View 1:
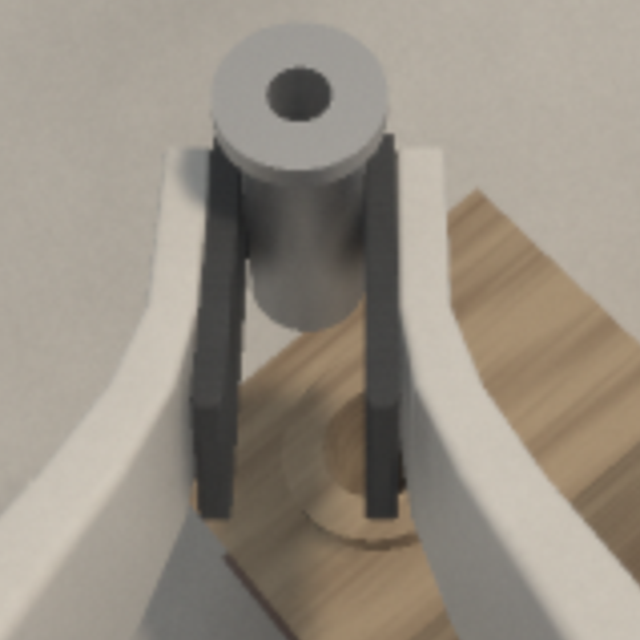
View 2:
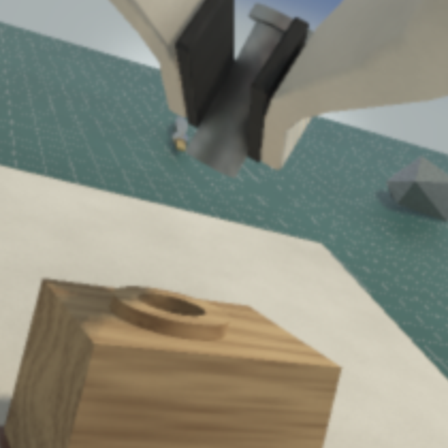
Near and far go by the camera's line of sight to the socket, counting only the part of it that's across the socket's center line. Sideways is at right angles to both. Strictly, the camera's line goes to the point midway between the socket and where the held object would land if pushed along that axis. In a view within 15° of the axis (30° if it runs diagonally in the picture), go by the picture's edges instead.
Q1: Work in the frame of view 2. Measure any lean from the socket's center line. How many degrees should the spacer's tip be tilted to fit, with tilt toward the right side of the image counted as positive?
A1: 15°

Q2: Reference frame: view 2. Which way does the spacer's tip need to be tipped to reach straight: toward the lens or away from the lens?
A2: Toward the lens, by 3°.

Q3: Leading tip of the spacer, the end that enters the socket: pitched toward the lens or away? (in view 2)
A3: Away

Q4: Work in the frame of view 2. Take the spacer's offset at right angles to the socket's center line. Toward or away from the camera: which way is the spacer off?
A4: Away from the camera

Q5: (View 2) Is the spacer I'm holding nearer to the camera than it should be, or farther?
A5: It's farther than it should be.

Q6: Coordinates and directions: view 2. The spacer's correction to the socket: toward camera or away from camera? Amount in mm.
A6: Toward camera, 3.5 mm.
